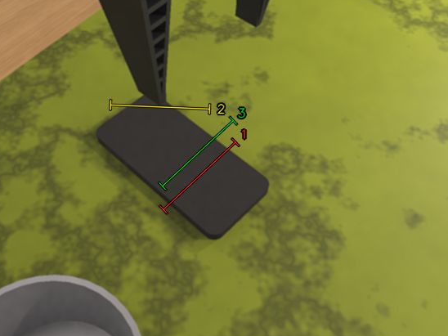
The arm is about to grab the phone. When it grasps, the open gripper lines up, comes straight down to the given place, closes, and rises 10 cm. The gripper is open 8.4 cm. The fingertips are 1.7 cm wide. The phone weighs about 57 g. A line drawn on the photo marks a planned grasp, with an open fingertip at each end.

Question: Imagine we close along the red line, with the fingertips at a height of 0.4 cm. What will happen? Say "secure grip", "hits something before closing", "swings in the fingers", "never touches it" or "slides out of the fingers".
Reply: secure grip
